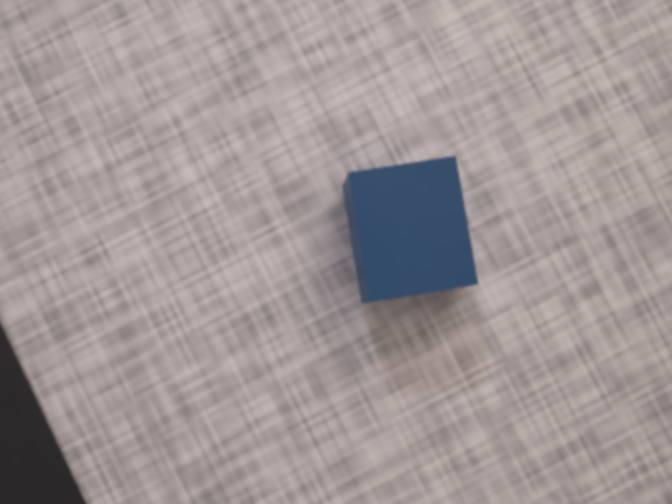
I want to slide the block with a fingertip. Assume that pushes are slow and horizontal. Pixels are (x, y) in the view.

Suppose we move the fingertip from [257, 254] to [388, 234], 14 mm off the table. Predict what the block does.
It slides along with almost no turn.
